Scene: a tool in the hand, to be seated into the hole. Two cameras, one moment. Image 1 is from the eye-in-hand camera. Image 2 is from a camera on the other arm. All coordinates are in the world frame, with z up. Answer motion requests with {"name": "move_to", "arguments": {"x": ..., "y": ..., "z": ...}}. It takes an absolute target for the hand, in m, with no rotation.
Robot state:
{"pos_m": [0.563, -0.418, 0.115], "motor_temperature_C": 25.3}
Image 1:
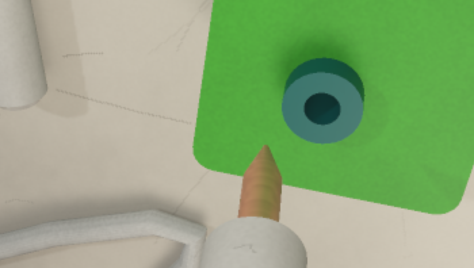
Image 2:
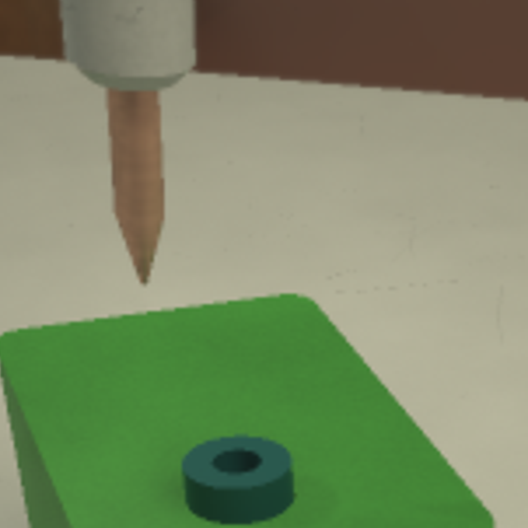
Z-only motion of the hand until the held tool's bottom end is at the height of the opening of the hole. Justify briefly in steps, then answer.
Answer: Now at [0.563, -0.418, 0.115]
Move by [0.000, 0.000, -0.022]
x: 0.563 + 0.000 = 0.563
y: -0.418 + 0.000 = -0.418
z: 0.115 - 0.022 = 0.093
Answer: {"name": "move_to", "arguments": {"x": 0.563, "y": -0.418, "z": 0.093}}
